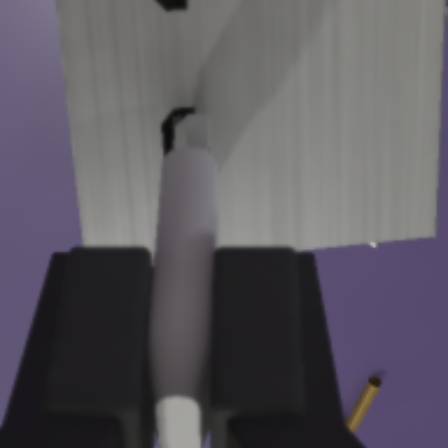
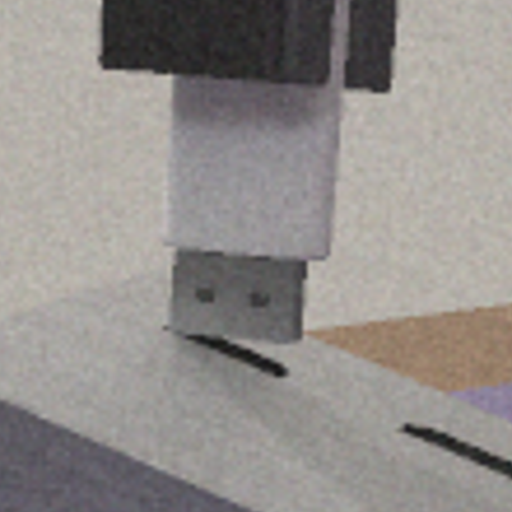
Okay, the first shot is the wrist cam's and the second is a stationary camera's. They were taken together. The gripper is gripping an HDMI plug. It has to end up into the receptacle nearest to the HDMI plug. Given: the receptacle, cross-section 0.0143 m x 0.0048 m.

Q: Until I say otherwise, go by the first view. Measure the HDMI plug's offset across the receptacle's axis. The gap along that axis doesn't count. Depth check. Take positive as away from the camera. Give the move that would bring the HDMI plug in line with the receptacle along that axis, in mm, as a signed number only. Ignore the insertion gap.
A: +0.9
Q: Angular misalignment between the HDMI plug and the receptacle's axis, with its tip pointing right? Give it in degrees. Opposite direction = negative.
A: 10
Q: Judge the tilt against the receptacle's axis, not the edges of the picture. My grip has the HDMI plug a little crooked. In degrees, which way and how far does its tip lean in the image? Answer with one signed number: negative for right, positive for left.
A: -10°
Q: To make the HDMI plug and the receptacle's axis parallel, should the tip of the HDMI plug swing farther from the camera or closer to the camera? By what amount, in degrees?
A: Farther, 15°
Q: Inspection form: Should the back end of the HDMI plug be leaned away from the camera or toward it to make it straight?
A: The back end should be leaned 15° toward the camera.
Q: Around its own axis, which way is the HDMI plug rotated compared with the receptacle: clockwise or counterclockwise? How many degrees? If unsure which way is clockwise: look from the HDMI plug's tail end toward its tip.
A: Clockwise, 1°
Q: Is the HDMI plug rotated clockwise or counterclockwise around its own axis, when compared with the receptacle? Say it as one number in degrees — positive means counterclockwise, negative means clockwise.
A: -1
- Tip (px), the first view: (193, 152)
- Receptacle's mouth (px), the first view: (180, 154)
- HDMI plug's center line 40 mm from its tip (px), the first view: (181, 390)
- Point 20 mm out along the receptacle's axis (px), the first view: (193, 221)
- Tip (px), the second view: (238, 338)
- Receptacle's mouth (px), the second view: (230, 349)
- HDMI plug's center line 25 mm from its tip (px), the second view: (256, 101)
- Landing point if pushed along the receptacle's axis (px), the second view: (232, 356)
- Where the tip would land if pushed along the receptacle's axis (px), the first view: (191, 146)
